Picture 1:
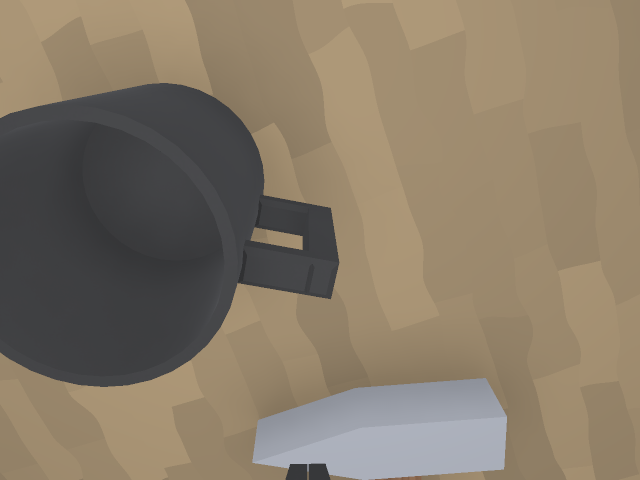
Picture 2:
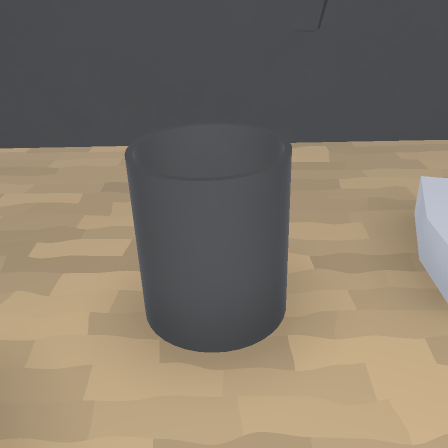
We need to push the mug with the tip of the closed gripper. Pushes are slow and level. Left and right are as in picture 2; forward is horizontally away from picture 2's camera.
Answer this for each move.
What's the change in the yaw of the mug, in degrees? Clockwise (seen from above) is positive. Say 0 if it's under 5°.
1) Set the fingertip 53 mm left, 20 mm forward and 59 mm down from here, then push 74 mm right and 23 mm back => 28
